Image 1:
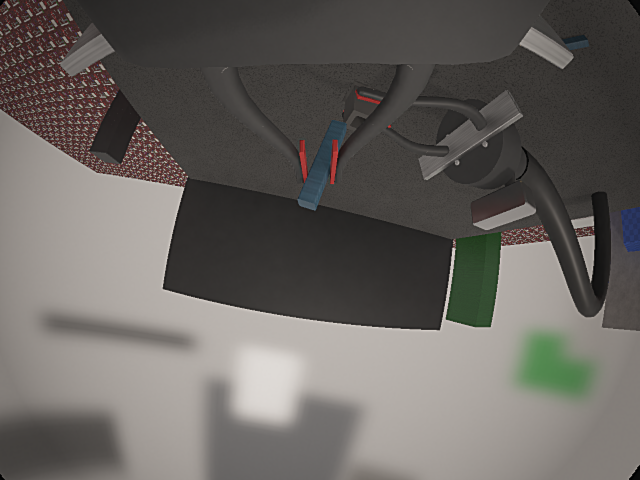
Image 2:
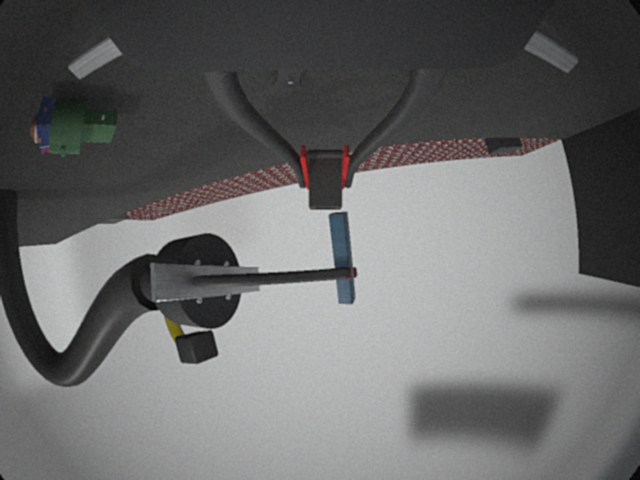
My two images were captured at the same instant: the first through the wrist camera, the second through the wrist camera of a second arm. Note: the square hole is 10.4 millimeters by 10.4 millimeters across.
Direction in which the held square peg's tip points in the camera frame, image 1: [0.34, -0.92, 0.22]
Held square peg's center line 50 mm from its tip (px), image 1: (310, 195)
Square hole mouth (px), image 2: (325, 208)
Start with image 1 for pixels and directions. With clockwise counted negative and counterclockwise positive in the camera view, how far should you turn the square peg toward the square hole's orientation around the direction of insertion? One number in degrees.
-20°
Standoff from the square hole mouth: 1.5 mm
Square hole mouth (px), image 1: (360, 123)
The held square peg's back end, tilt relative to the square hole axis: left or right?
Left
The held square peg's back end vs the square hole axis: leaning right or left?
Left
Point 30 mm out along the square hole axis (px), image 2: (325, 265)
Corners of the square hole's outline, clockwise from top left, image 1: (356, 115), (372, 121), (364, 131), (349, 125)
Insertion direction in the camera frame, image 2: [0.00, -1.00, -0.03]
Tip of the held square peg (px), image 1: (339, 126)
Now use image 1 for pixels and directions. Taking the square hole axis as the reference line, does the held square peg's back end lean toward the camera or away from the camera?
Away
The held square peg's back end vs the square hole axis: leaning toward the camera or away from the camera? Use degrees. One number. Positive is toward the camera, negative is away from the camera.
-2
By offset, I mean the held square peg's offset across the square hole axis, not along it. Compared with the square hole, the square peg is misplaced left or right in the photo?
Left
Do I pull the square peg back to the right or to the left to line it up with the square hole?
right
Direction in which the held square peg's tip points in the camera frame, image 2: [-0.13, -0.97, -0.21]
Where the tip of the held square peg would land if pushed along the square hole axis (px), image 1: (339, 124)
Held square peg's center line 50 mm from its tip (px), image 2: (346, 293)
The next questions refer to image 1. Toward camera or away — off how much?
2.7 mm away from the camera.
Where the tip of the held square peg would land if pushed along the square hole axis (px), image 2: (338, 210)
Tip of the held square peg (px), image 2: (338, 212)
